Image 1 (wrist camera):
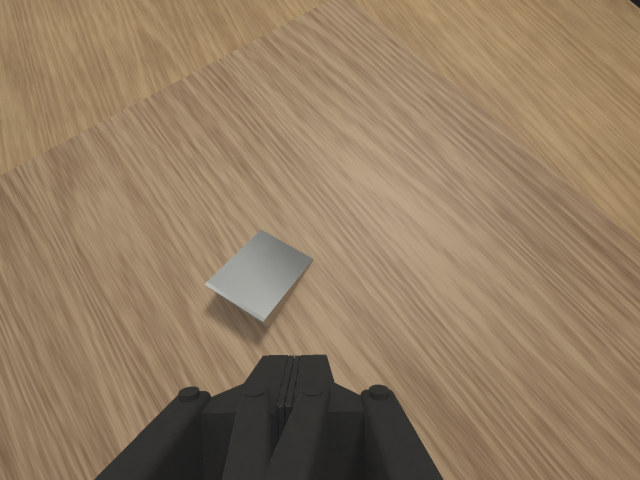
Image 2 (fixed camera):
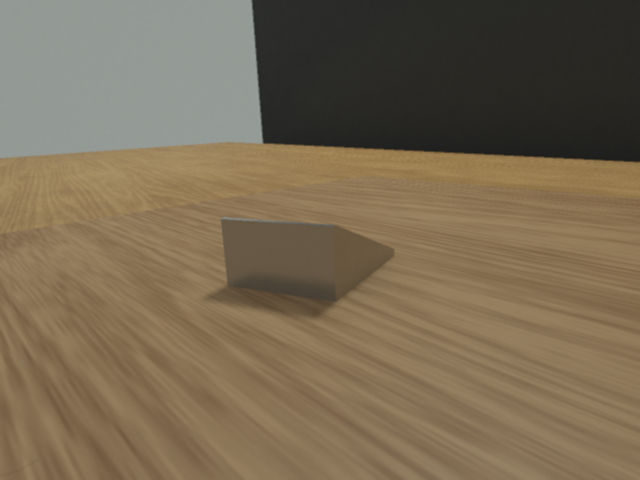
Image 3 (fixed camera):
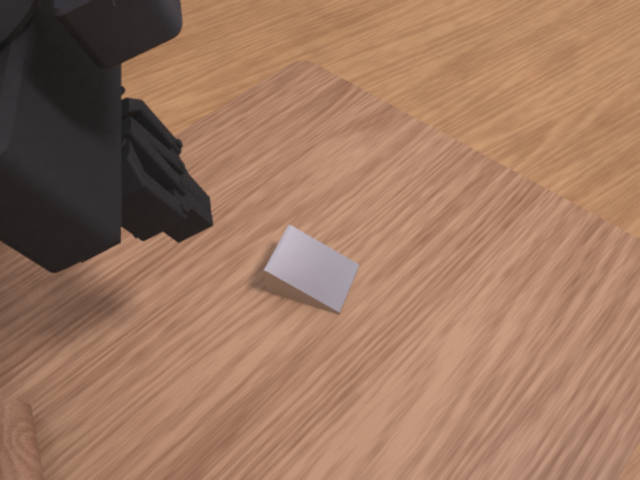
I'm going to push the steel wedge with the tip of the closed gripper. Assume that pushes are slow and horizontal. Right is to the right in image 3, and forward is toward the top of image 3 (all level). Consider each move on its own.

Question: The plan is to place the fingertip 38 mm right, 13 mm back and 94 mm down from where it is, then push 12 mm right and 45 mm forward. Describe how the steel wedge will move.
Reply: It slides along with almost no turn.

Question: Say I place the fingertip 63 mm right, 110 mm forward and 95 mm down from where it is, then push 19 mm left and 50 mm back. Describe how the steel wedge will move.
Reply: It slides, and turns counterclockwise by about 50° (seen from above).

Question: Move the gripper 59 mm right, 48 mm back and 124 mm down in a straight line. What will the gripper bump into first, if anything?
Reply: The table

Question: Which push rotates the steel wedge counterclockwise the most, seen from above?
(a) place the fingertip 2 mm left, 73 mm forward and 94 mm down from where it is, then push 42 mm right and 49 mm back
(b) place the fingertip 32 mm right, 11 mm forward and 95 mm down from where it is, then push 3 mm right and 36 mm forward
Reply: (a)

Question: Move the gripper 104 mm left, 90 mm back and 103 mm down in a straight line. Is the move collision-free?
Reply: No.

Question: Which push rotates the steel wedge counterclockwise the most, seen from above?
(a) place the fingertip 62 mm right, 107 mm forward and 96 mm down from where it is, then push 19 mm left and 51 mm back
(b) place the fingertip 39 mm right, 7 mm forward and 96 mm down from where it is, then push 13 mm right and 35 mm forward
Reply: (a)
